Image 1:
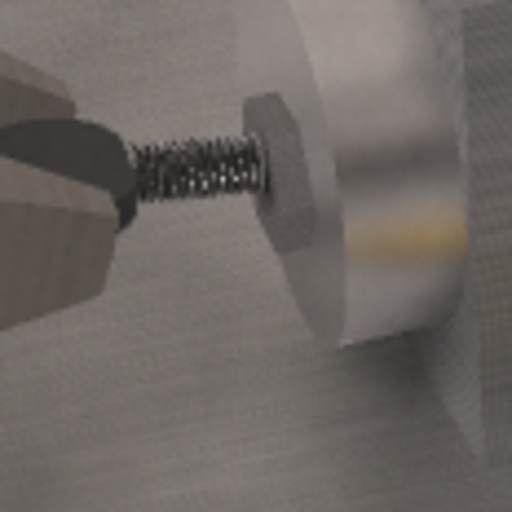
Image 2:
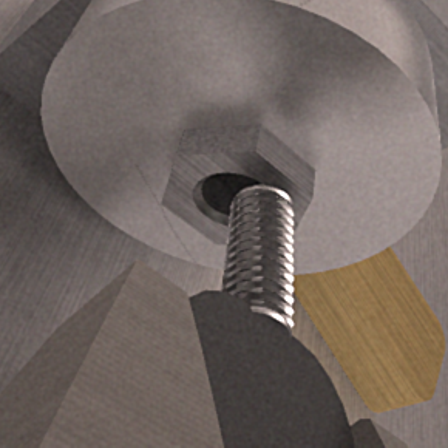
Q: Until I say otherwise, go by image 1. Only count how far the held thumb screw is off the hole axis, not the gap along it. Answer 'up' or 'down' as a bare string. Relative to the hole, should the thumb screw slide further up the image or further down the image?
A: down
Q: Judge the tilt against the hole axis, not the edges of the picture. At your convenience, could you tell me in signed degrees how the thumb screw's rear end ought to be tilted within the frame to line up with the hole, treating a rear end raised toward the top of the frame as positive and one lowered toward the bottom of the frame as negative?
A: -7°
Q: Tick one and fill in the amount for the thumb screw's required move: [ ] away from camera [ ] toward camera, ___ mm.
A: Away from camera, 3 mm
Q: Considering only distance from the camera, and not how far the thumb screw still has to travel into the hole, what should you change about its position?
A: Move it farther from the camera
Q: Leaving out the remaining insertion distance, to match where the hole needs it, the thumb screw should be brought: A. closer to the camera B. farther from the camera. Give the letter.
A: B
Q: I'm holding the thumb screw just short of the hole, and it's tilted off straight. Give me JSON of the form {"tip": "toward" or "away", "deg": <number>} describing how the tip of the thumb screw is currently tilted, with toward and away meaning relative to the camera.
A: {"tip": "away", "deg": 3}
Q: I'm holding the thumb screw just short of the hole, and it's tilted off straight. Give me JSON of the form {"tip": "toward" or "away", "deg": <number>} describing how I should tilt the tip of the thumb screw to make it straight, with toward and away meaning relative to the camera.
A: {"tip": "toward", "deg": 3}
